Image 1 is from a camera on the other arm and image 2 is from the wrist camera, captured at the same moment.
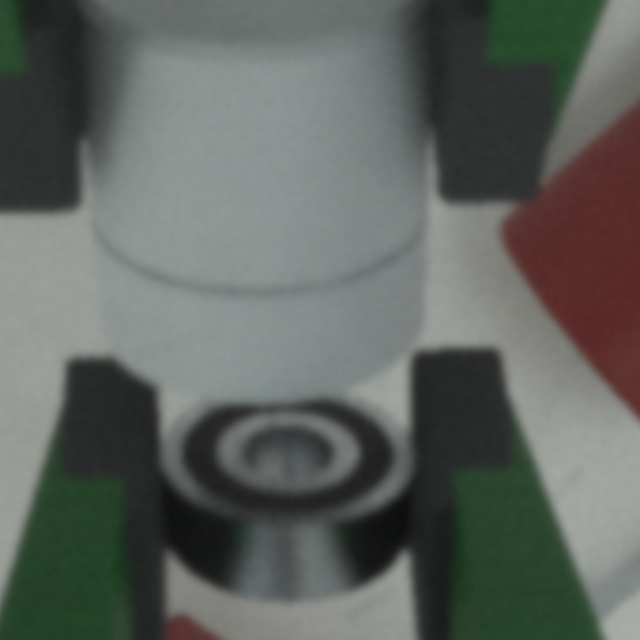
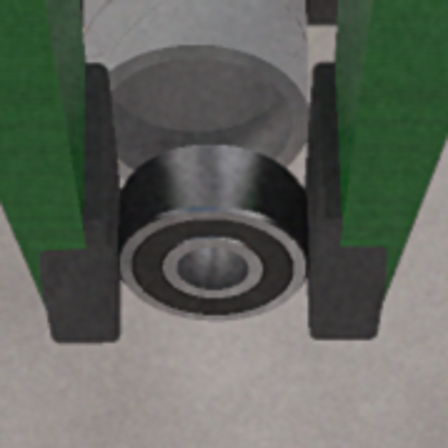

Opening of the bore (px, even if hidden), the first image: [262, 312]
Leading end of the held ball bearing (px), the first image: [287, 451]
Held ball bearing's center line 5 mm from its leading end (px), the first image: [286, 509]
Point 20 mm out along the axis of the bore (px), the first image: [268, 549]
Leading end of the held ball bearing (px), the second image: [214, 207]
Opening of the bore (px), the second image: [196, 126]
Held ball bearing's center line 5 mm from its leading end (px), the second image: [213, 252]
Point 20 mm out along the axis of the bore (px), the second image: [199, 304]
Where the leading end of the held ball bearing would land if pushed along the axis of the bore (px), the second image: [212, 116]
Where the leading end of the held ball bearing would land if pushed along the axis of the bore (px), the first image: [285, 322]
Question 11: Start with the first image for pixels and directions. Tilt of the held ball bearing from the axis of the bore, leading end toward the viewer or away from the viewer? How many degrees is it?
Away, 1 degree
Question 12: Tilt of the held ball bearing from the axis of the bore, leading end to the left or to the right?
Right
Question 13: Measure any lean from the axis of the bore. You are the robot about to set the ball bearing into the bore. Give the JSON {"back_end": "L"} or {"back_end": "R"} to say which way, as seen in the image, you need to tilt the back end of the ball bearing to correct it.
{"back_end": "R"}
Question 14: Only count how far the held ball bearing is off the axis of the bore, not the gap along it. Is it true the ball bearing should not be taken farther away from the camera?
No
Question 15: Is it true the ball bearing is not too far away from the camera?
Yes
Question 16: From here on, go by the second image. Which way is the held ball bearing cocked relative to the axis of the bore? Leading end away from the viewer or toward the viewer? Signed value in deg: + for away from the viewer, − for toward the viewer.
1
